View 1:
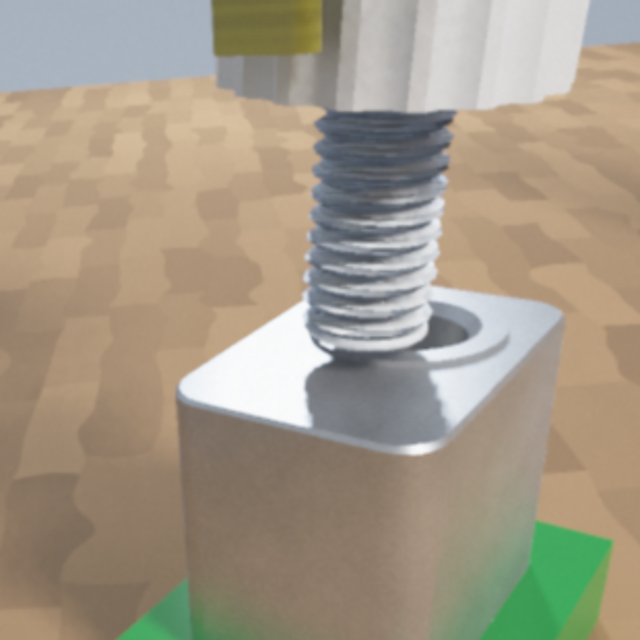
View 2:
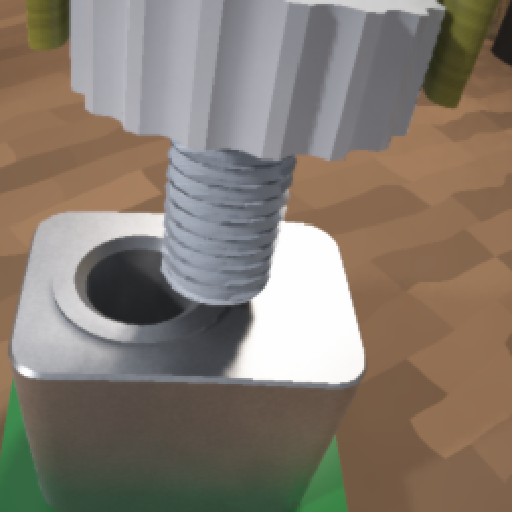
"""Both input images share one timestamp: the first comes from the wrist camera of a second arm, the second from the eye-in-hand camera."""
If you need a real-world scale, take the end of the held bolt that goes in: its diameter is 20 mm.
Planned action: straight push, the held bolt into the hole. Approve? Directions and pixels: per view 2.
Not yet. Swing the held bolt's top 2.8 degrees to the near side, pivoting on its tip. Shift the held bolt 13.2 mm left. Then slide it straight in.
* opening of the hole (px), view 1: (406, 323)
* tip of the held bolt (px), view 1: (364, 328)
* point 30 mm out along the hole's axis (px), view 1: (417, 136)
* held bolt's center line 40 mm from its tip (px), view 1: (390, 52)
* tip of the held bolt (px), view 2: (216, 271)
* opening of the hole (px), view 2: (141, 276)
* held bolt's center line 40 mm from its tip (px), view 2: (246, 59)
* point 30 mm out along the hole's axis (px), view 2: (149, 134)
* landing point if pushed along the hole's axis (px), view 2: (213, 284)
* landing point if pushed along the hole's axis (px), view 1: (363, 348)
